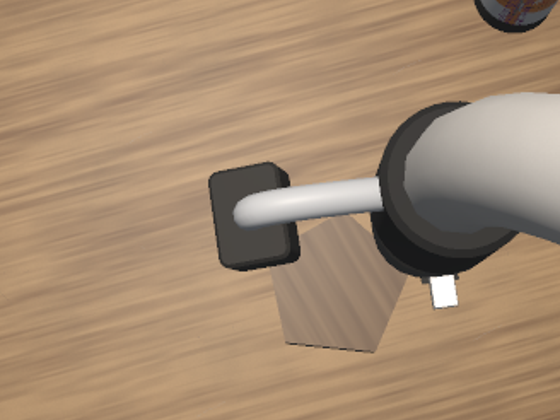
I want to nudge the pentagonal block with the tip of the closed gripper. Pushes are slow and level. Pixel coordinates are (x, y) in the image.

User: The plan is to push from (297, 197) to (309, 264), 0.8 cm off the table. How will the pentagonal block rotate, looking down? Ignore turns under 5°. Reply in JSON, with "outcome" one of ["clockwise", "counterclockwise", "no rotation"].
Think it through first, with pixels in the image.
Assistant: In the image, it goes mostly down.
The center of mass is at (335, 286).
The push's line passes left of the center of mass.
Pushing down, left of the center of mass, turns it counterclockwise.
Answer: {"outcome": "counterclockwise"}
